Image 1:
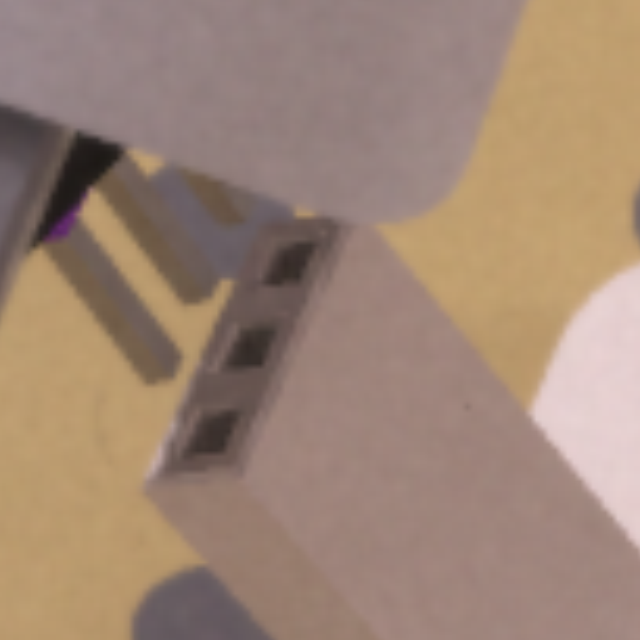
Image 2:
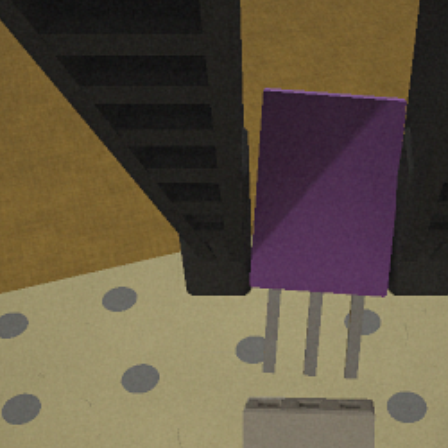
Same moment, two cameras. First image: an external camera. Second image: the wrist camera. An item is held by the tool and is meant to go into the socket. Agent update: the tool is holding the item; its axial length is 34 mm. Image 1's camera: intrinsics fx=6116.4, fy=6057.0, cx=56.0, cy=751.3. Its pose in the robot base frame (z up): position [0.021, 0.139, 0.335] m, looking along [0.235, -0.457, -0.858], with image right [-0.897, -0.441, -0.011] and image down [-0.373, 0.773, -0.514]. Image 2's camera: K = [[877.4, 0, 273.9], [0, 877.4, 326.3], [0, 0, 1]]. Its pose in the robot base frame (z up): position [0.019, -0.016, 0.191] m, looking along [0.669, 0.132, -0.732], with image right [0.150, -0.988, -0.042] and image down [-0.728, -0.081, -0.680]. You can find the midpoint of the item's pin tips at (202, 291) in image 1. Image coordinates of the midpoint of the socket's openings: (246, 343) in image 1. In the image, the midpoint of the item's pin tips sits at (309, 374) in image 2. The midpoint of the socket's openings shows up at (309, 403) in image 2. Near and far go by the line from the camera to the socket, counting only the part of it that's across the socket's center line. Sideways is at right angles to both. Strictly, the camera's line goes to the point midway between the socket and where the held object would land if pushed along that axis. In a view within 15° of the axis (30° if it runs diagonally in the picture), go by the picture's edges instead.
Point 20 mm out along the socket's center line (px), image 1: (3, 57)
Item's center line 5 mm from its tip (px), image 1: (145, 215)
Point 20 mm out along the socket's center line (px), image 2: (310, 243)
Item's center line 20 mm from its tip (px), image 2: (323, 212)
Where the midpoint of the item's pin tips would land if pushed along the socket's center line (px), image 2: (309, 403)
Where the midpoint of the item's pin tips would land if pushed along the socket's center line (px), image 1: (246, 343)

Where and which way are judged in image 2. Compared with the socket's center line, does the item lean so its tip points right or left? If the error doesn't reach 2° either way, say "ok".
Left

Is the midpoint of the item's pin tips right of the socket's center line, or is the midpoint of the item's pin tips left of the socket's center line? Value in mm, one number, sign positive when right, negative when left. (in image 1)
0
